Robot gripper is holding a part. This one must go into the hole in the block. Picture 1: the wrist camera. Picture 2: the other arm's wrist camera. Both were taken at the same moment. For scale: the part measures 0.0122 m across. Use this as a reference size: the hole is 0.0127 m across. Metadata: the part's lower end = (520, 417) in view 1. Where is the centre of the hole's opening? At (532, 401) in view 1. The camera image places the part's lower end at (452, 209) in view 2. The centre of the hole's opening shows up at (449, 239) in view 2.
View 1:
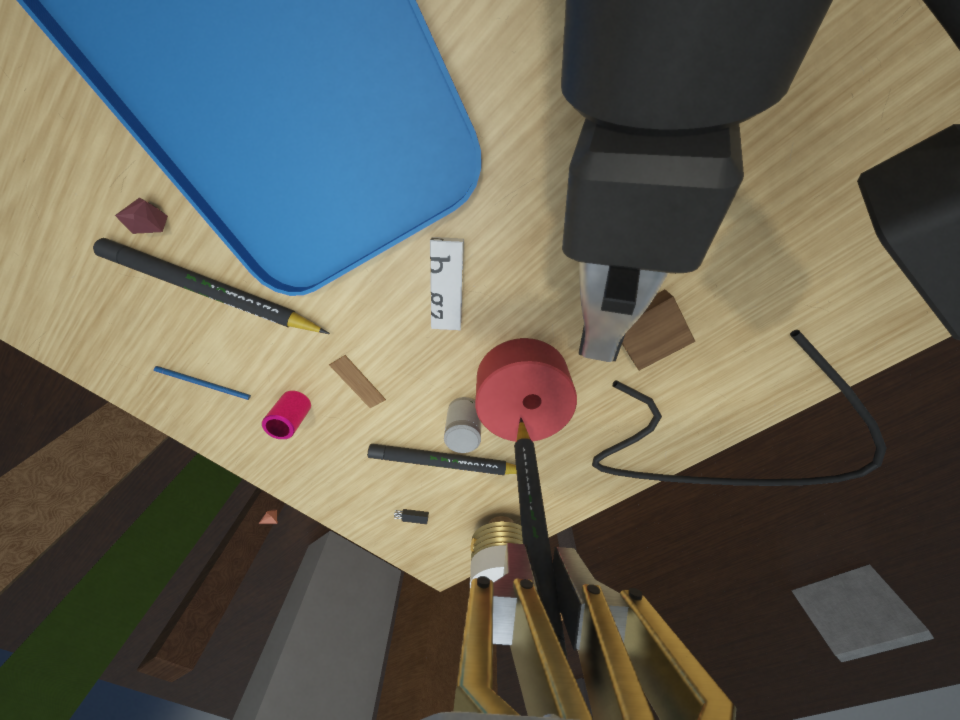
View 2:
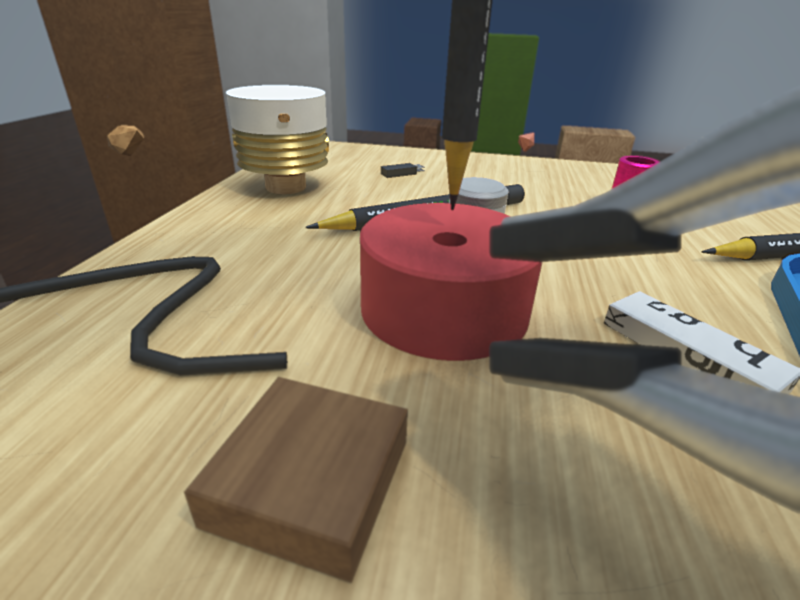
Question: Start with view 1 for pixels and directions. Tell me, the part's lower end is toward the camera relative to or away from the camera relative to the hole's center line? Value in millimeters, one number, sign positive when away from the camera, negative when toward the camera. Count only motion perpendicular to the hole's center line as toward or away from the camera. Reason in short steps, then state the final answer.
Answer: View 1: leading end at (520, 417), hole at (532, 401)
View 2: leading end at (452, 209), hole at (449, 239)
Let g be the gap along the axis, d the offset away from view 1's camera, and s the offset to the right in view 1
s ≈ -8.9 mm
In view 1 it looks 9.3 mm out along the axis: 0.61 g + 0.79 d + 0.02 s = 9.3
In view 2 it looks 11.0 mm out along the axis: 0.91 g + 0.24 d - 0.33 s = 11.0
Solving: g = 7.2 mm, d = 6.5 mm
=> 6.5
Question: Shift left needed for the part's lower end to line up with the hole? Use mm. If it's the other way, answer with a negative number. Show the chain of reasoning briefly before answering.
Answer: Leading end at (520, 417), hole at (532, 401)
Gap along the axis ≈ 7.1 mm
Pushed straight in, it lands at (520, 411)
Its miss has a component of 13.3 px left
Scale that way ≈ 1.49 px/mm
Offset = 13.3 / 1.49 = 8.9 mm
=> -8.9
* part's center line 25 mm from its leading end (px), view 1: (524, 444)
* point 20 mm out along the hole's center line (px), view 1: (535, 421)
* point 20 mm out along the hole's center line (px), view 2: (454, 185)
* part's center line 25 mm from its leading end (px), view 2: (458, 141)
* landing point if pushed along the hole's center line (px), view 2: (450, 227)
